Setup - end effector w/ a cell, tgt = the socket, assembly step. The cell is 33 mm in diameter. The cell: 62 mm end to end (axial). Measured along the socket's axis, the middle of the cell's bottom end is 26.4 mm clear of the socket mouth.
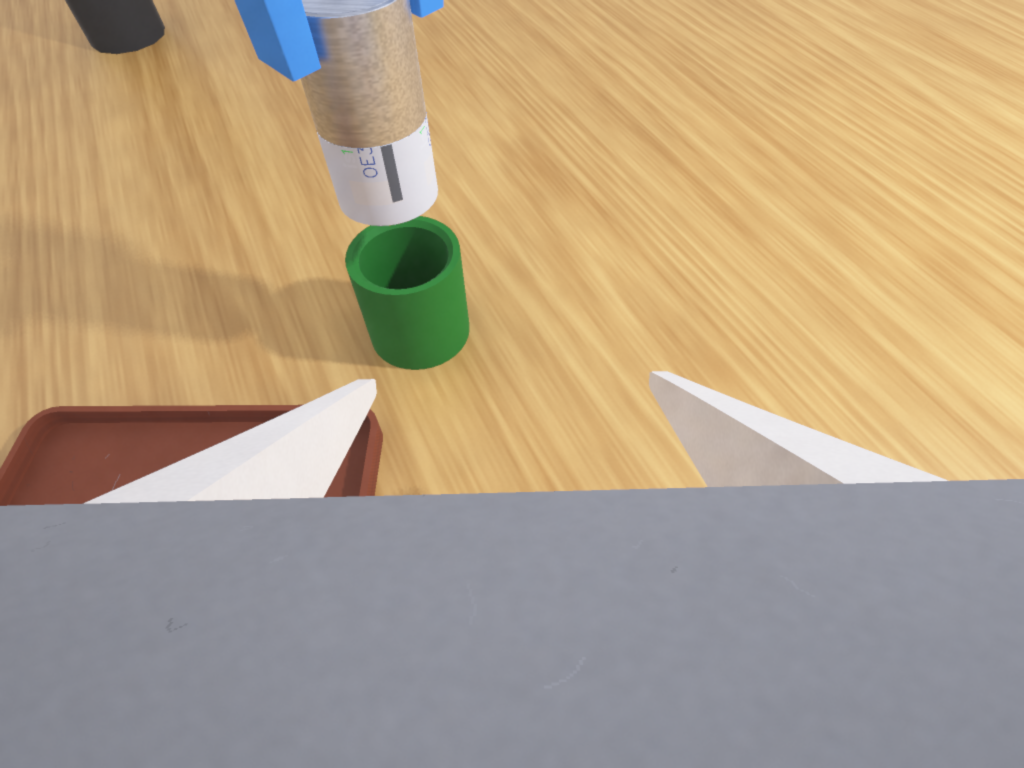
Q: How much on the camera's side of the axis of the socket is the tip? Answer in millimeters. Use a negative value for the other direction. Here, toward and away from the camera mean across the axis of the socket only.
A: +1
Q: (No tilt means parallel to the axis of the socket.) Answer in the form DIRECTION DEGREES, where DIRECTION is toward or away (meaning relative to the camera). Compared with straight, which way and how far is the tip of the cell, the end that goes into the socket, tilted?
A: toward 2.6
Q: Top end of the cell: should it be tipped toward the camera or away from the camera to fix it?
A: toward
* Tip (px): (388, 195)
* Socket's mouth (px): (402, 252)
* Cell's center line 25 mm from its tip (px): (372, 124)
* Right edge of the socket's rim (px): (446, 244)
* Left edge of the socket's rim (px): (357, 261)
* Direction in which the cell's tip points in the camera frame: [0.03, 0.61, 0.79]
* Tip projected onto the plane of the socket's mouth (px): (402, 254)
